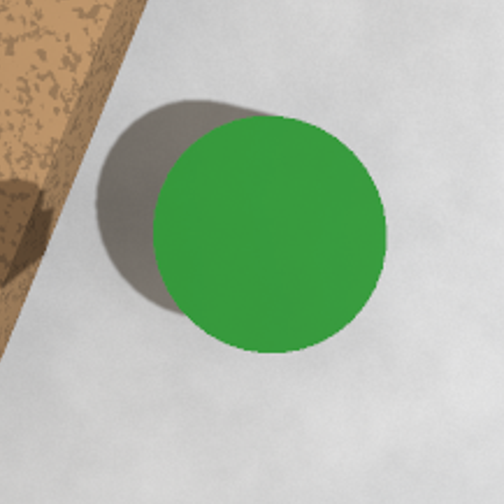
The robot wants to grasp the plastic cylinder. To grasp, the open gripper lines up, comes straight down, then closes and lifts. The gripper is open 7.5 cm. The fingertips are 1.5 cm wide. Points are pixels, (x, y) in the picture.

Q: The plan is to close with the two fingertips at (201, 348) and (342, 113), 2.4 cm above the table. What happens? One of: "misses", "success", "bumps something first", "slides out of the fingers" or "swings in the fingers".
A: success
